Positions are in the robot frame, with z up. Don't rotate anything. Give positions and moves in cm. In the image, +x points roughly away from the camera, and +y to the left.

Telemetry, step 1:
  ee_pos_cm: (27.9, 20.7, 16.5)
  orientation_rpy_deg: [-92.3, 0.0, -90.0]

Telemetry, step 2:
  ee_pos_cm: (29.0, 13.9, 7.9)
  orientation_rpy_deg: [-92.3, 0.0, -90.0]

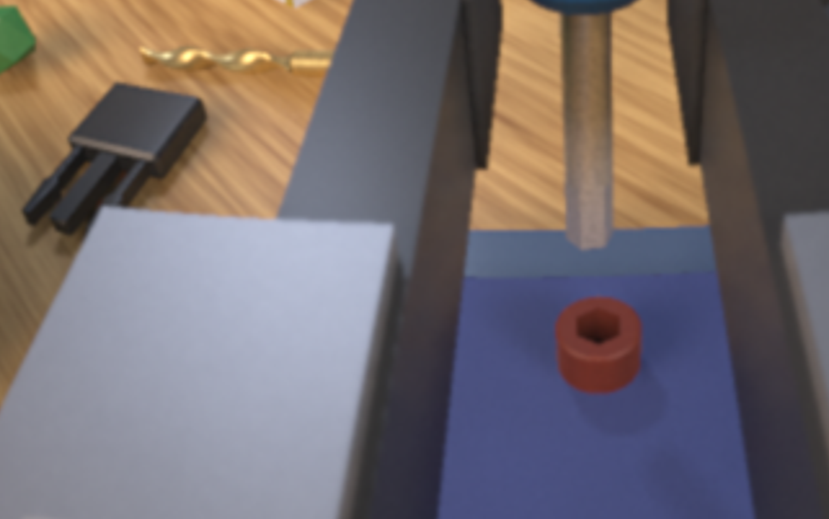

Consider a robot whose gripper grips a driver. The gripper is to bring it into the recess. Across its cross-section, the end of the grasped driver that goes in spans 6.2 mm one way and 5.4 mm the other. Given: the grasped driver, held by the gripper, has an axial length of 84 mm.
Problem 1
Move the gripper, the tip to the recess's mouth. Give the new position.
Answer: (28.7, 13.8, 6.4)
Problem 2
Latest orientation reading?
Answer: [-92.3, 0.0, -90.0]
